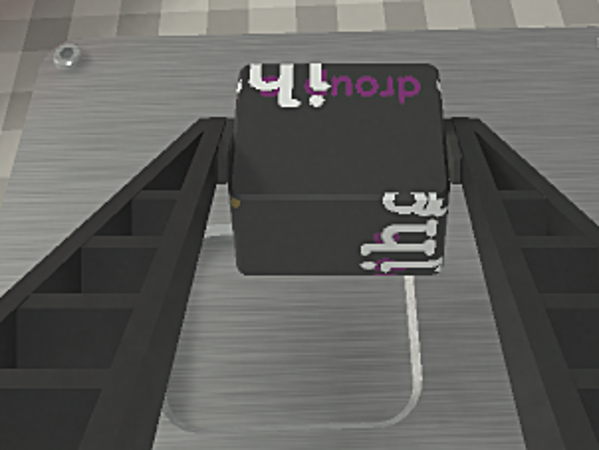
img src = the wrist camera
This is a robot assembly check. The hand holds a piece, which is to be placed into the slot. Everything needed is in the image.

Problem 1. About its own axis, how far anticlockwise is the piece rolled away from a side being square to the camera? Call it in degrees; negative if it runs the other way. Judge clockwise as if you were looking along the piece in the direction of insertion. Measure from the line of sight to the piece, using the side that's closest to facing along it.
0
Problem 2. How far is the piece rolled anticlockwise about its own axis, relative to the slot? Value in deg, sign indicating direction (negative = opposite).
-2
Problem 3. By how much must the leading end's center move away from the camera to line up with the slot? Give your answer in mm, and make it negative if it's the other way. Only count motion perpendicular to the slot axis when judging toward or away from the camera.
-5.0
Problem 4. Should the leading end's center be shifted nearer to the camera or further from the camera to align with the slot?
Nearer
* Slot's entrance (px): (291, 317)
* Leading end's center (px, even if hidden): (339, 205)
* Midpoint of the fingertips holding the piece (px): (339, 130)
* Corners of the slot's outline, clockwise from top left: (182, 232), (401, 226), (417, 416), (161, 424)
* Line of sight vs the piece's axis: 32 degrees
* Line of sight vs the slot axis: 28 degrees
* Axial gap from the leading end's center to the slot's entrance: 22.7 mm
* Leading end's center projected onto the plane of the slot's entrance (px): (340, 285)
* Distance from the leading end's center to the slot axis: 9.7 mm
